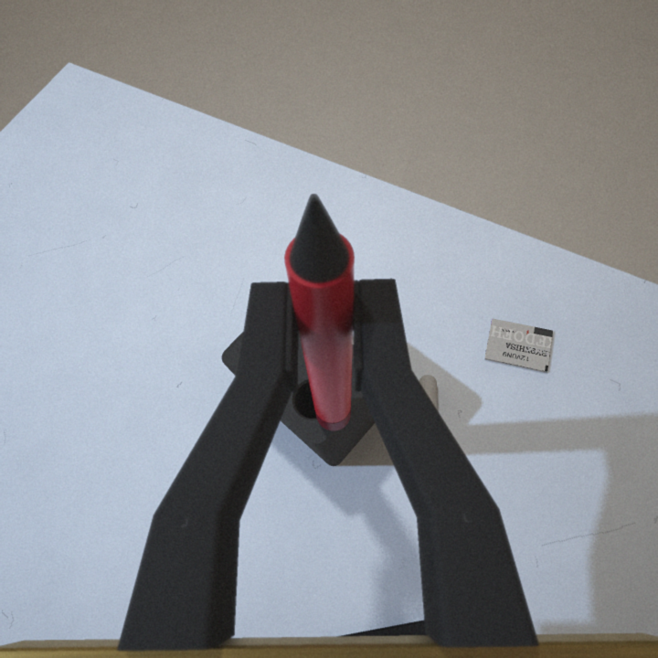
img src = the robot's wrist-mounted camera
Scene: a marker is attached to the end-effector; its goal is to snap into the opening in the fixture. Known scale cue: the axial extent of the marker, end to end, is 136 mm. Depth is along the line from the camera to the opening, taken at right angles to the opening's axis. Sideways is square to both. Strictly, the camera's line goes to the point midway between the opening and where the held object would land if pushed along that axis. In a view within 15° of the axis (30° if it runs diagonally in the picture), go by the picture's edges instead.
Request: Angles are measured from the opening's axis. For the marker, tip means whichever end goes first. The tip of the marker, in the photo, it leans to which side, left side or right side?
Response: left

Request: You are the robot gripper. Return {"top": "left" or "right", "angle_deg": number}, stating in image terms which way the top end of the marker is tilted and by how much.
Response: {"top": "right", "angle_deg": 5}

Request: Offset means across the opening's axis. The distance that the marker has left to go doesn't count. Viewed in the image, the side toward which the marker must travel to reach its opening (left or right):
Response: Left

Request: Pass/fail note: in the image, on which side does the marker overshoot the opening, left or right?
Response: Right

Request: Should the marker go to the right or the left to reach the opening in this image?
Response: The left

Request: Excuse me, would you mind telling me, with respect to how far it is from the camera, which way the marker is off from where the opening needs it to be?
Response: Too near the camera

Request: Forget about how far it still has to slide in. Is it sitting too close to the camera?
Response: Yes
